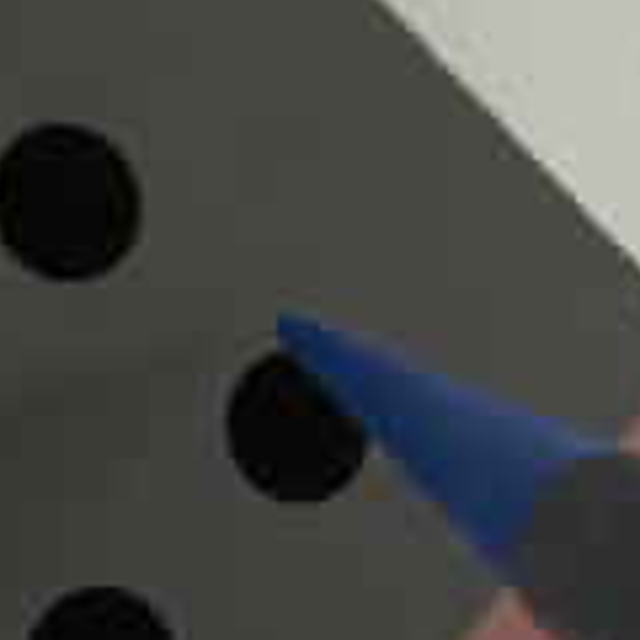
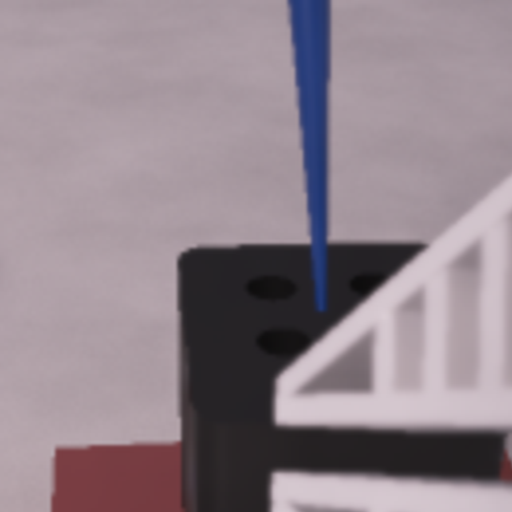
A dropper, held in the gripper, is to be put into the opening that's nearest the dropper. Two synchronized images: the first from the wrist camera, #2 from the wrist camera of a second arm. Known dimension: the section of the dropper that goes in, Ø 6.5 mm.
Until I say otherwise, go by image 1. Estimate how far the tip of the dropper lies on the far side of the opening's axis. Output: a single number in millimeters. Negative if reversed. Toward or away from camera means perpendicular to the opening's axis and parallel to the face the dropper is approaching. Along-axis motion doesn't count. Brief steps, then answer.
Image 1: tip at (287, 328), opening at (298, 427)
Image 2: tip at (321, 310), opening at (284, 341)
Let g be the gap along the axis, d the offset away from image 1's camera, and s the offset downward in image 1
s ≈ -4.5 mm
In image 1 it looks 0.5 mm out along the axis: 0.39 g + 0.92 d + 0.03 s = 0.5
In image 2 it looks 4.3 mm out along the axis: 0.86 g - 0.47 d + 0.23 s = 4.3
Solving: g = 5.3 mm, d = -1.6 mm
=> -1.6

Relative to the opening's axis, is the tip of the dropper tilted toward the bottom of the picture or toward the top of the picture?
up

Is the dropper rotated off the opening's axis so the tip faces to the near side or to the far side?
far side

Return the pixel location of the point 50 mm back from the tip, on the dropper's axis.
(585, 535)

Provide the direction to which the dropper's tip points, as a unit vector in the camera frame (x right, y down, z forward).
[-0.30, -0.28, 0.91]

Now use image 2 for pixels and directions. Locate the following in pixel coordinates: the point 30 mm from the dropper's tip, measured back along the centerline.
(312, 80)

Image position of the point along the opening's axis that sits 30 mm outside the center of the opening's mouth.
(291, 132)

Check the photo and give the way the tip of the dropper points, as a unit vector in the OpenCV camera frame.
[0.05, 0.94, 0.34]

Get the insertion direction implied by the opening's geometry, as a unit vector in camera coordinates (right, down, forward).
[-0.01, 0.80, 0.60]

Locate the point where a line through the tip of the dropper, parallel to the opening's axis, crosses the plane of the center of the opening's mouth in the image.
(319, 345)

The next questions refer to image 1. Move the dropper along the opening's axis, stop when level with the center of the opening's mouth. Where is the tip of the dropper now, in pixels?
(244, 340)

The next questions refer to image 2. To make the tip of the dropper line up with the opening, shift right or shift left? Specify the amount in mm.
left, 4.8 mm

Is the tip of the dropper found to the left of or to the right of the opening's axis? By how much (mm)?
right, 4.8 mm

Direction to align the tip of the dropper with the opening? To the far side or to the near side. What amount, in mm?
far side, 0.5 mm

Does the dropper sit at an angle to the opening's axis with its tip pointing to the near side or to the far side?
near side

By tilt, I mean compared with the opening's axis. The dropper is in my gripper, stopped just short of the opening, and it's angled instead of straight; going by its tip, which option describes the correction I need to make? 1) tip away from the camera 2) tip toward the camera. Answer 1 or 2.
1
